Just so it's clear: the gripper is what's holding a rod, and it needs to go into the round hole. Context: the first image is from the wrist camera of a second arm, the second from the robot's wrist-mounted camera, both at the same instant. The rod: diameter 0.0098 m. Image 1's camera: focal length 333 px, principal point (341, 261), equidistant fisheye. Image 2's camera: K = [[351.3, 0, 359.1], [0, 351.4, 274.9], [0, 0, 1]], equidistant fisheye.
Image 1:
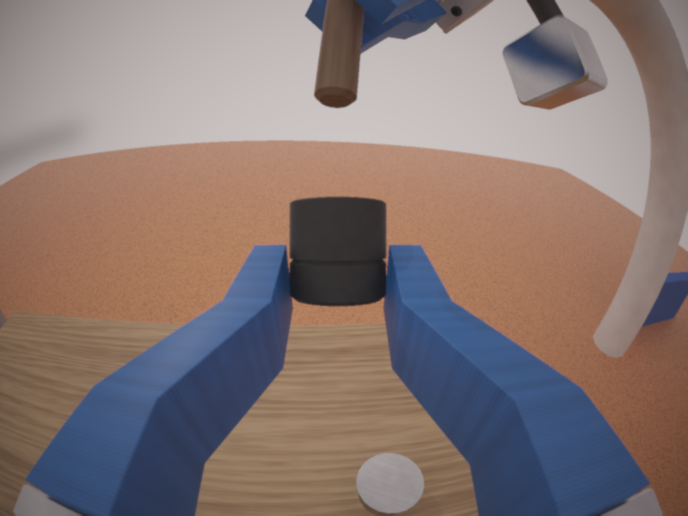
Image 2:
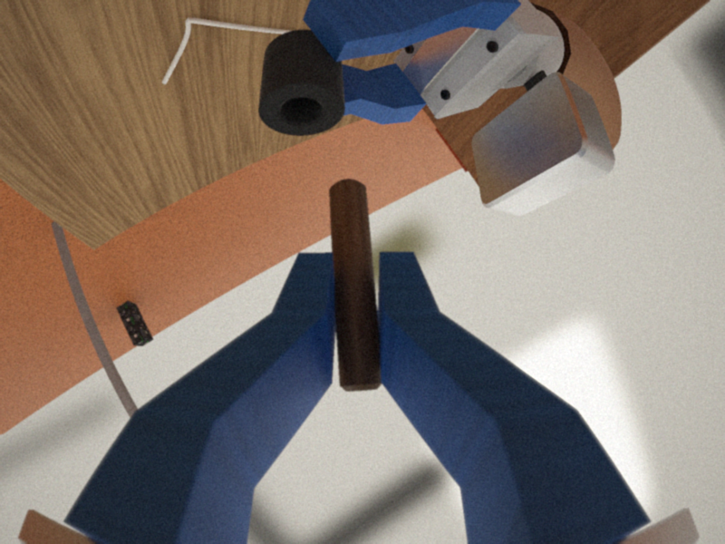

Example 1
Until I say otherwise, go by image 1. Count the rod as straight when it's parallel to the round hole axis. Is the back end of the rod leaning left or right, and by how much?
Right, 4.8°
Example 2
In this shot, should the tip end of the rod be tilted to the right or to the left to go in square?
It should be tilted to the right.
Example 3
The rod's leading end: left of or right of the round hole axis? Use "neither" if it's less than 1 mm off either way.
neither
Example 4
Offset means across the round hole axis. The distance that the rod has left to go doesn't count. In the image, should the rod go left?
No
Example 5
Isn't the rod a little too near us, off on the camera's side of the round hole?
Yes
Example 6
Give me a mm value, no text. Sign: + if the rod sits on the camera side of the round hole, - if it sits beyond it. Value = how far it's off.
12.4
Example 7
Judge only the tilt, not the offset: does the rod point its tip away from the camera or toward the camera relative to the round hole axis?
Toward
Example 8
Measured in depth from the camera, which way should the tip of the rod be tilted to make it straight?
Away from the camera
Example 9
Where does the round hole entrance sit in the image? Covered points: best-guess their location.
(337, 202)
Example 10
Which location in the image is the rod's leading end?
(334, 101)
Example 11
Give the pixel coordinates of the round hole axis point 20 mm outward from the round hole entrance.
(338, 126)
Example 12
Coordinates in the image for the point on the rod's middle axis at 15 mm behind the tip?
(340, 48)
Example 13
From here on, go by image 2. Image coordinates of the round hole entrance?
(301, 112)
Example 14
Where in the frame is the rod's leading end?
(347, 186)
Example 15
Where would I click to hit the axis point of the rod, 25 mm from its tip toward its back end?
(353, 277)
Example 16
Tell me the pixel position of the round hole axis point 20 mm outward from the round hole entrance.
(301, 174)
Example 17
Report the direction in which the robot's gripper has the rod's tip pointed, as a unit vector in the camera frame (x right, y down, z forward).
[-0.07, -0.96, 0.29]
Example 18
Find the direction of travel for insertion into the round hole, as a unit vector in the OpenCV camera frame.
[-0.07, -0.98, 0.20]
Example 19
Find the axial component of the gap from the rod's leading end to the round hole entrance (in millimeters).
21.8
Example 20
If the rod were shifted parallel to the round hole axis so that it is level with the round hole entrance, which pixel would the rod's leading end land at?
(343, 120)
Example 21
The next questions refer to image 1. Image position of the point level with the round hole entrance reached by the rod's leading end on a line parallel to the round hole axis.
(334, 196)
